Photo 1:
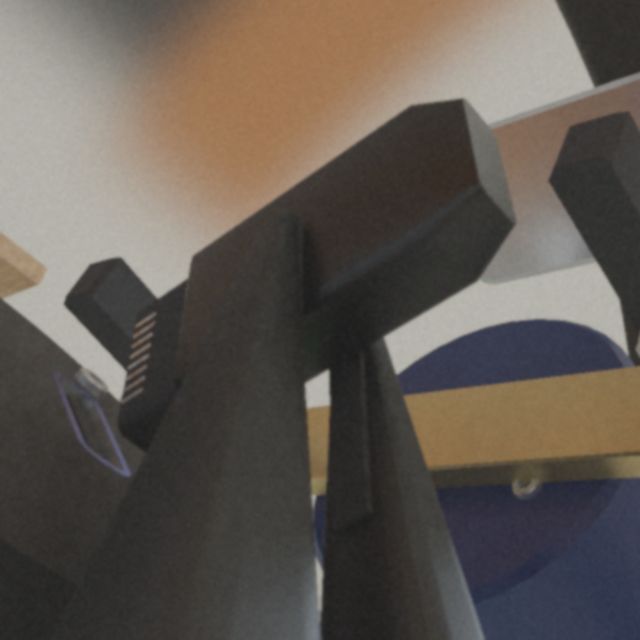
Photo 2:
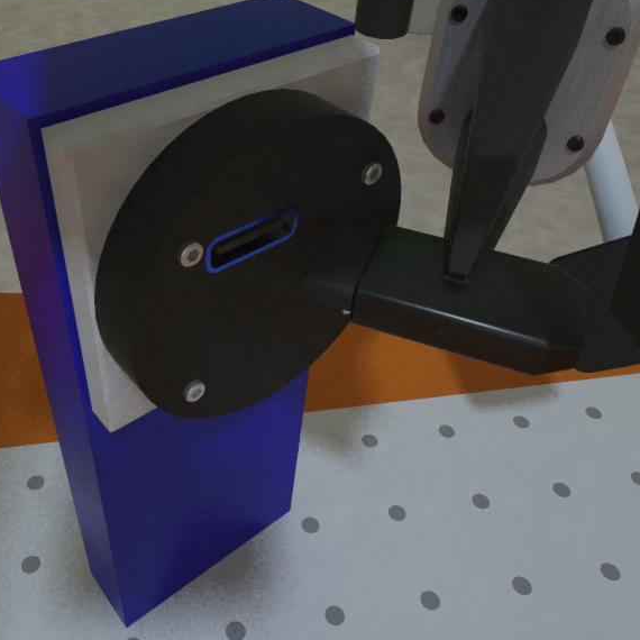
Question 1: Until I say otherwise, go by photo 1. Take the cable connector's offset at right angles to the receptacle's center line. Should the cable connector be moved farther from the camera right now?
Yes
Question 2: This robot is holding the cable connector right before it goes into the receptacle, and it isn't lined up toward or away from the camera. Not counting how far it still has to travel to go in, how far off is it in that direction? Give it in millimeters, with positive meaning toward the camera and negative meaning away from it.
+9 mm
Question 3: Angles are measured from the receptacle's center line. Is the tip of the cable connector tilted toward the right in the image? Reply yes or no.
no
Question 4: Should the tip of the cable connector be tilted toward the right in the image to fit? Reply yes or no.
yes
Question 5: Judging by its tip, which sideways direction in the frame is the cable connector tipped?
Left
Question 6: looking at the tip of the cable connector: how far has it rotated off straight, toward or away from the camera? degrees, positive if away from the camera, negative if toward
+26°
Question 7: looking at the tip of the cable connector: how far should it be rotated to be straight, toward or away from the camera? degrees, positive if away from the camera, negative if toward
-26°
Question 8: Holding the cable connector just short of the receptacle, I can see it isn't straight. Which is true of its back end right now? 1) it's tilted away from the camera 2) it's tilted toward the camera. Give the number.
2
